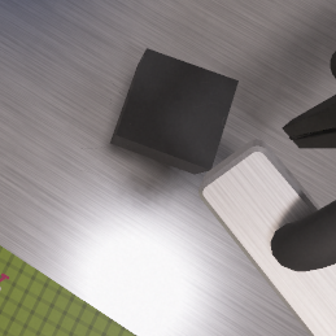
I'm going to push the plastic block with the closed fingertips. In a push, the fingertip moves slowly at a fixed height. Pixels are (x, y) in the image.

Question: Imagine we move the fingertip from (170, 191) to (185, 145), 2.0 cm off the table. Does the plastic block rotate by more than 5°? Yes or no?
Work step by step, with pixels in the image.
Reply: In the image, it goes mostly up.
The center of mass is at (171, 113).
The push's line passes right of the center of mass.
Pushing up, right of the center of mass, turns it counterclockwise.
Answer: Yes
